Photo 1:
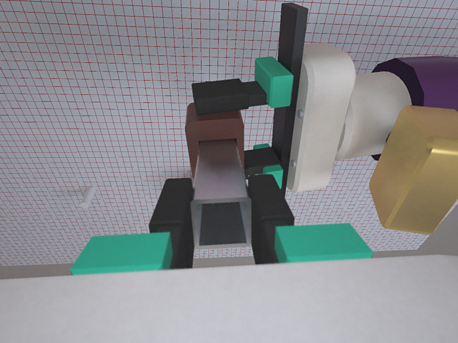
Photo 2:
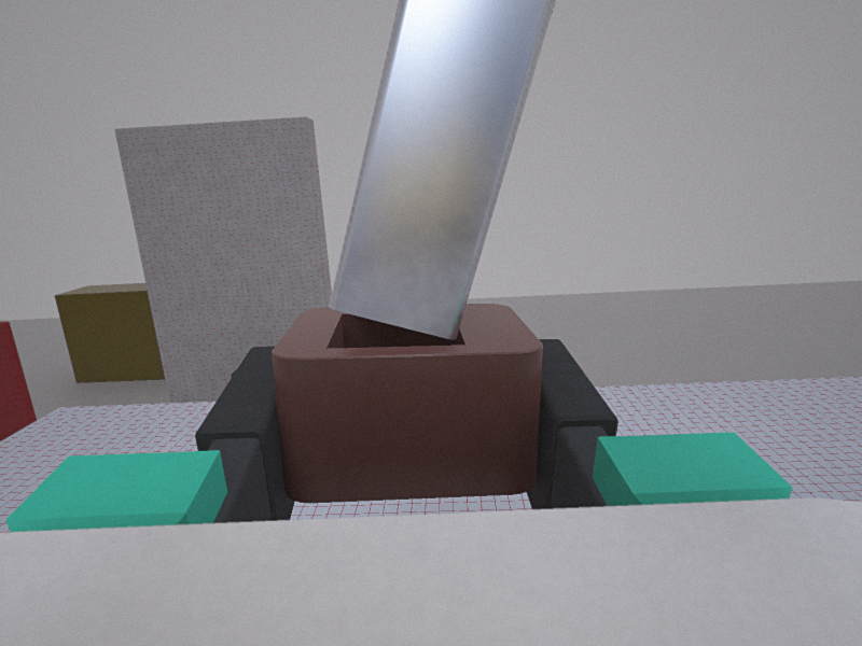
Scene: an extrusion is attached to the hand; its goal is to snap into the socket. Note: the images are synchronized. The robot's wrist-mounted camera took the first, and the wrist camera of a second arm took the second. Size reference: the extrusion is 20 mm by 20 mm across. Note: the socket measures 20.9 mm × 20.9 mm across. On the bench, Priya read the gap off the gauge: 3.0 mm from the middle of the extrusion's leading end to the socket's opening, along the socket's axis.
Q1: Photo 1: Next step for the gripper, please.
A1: Tilt the extrusion's tail end 16° further from the camera, pivoting on its tip. Then push it straight in.
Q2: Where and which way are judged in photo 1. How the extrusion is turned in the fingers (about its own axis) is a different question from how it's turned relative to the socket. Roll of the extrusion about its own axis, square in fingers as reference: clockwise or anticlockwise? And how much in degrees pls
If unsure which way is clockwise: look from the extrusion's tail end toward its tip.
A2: 0°
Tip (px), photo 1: (218, 158)
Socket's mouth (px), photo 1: (218, 155)
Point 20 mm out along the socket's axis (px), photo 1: (220, 177)
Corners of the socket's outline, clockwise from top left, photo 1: (198, 141), (236, 138), (237, 168), (202, 171)
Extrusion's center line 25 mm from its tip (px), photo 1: (219, 176)
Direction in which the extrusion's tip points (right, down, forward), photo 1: [-0.05, -0.39, 0.92]
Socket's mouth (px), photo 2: (397, 327)
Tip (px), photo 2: (395, 310)
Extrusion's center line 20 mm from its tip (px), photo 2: (426, 191)
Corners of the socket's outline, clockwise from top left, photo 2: (341, 314), (452, 311), (465, 344), (326, 348)
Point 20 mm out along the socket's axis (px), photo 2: (393, 207)
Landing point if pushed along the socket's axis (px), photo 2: (395, 327)
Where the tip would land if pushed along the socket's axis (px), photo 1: (218, 155)
